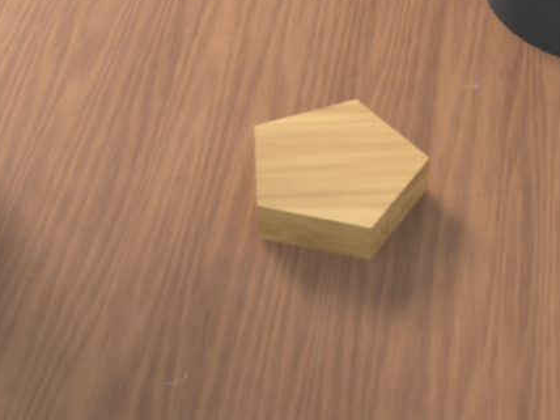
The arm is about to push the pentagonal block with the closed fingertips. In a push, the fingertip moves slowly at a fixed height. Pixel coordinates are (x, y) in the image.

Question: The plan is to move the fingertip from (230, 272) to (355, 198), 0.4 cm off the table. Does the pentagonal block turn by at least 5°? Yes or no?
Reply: Yes
